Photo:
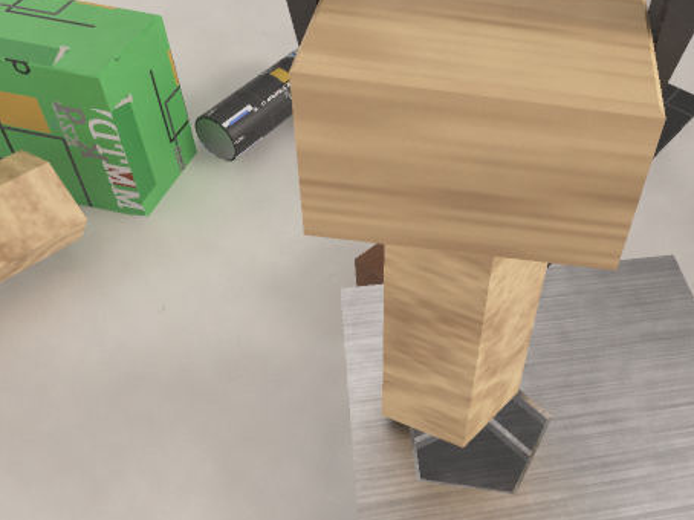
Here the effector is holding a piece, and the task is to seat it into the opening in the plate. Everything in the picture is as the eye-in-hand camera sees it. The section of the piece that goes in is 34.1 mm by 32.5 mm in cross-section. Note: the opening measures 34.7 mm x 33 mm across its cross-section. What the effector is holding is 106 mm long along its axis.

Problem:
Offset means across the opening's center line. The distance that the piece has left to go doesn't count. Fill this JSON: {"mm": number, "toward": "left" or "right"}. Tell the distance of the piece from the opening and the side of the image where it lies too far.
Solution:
{"mm": 7.7, "toward": "left"}

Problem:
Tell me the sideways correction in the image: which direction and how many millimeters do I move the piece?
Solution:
Right, 7.7 mm

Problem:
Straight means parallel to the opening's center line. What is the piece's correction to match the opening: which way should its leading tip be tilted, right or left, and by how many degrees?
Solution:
Right, 2 degrees

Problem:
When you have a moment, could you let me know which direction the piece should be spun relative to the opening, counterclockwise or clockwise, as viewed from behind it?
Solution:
Counterclockwise

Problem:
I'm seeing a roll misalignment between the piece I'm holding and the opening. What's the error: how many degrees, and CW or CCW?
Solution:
14° CW

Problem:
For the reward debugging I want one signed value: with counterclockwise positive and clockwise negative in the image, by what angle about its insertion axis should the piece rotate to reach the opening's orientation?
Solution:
14°

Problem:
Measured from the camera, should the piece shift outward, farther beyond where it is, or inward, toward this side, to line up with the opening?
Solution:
Inward
